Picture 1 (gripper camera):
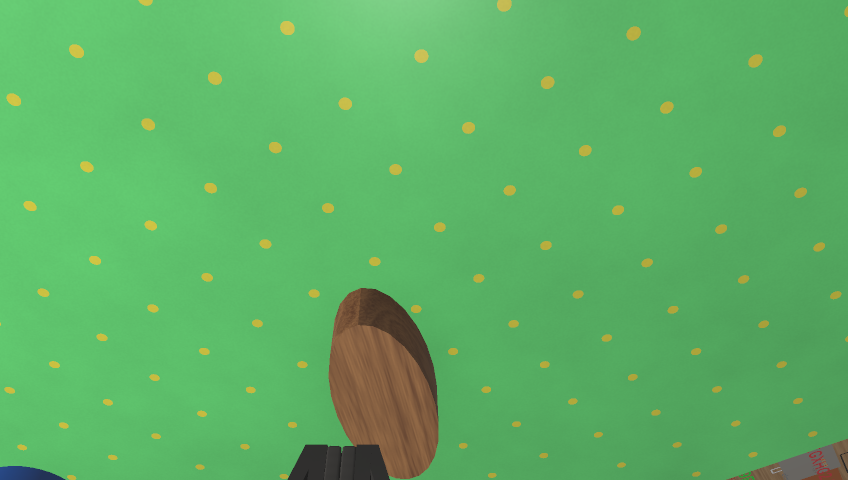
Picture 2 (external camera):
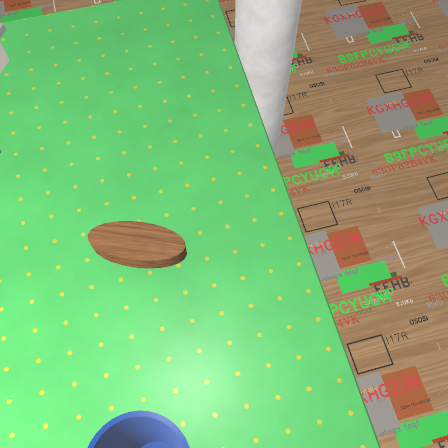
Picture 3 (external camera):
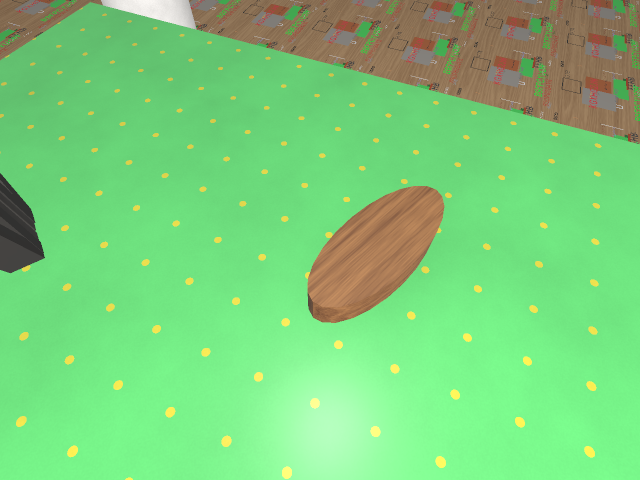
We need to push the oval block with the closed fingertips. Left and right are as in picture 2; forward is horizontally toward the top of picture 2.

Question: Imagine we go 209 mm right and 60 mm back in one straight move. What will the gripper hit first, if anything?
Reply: Nothing
